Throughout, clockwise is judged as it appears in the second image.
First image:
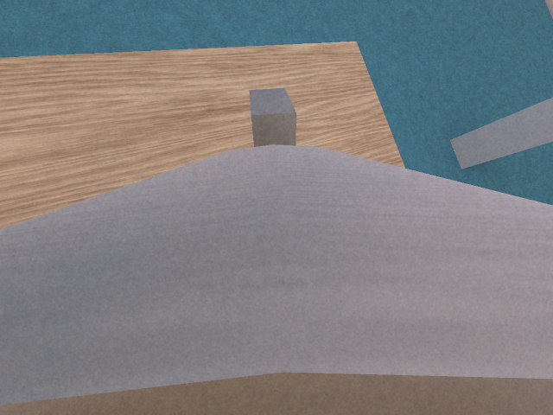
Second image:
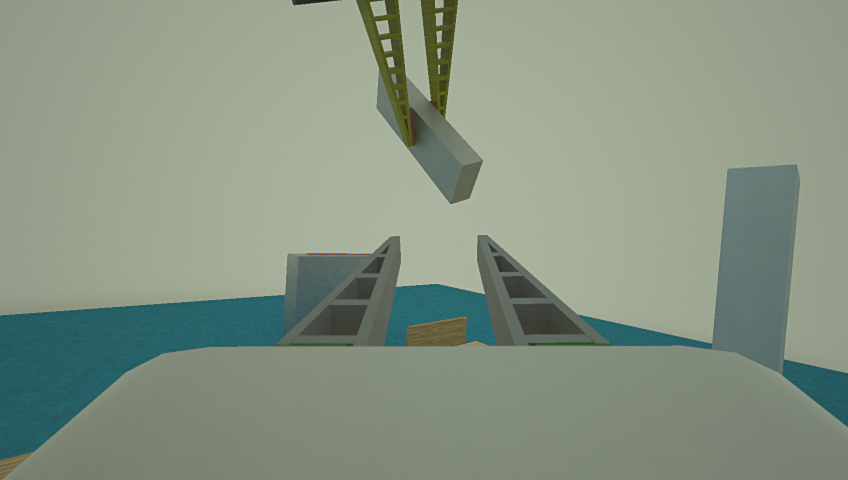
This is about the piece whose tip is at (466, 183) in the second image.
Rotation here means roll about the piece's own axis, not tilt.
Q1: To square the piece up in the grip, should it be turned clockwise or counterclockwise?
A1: counterclockwise
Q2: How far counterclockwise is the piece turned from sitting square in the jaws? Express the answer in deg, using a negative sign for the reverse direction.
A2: -4
